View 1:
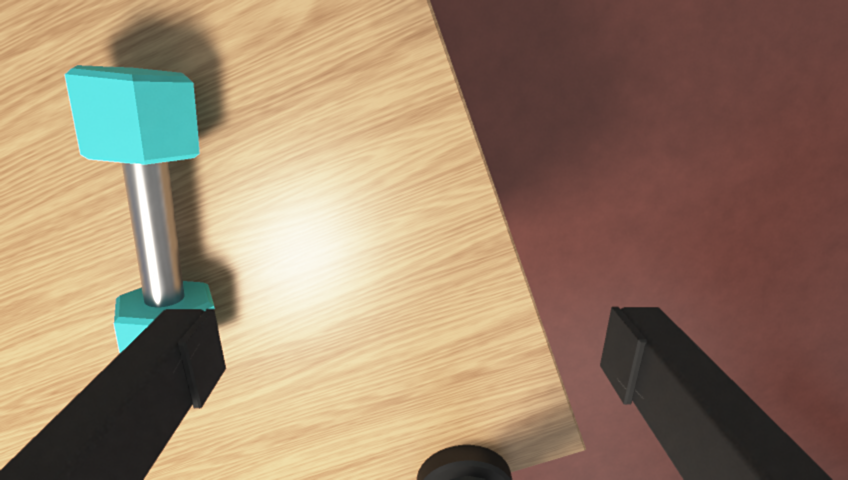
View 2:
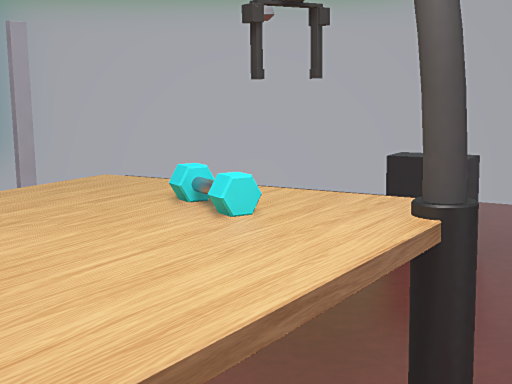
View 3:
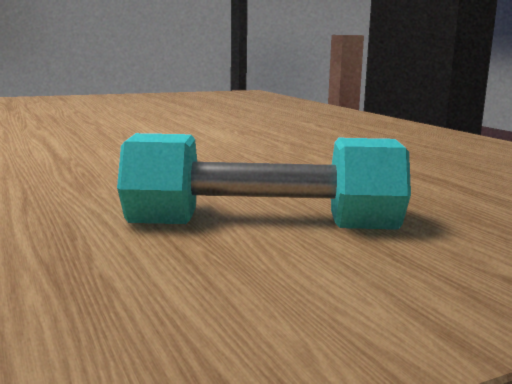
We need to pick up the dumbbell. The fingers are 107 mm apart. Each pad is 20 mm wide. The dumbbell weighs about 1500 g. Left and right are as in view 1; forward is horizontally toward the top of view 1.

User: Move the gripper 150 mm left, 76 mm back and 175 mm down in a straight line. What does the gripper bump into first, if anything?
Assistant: The dumbbell
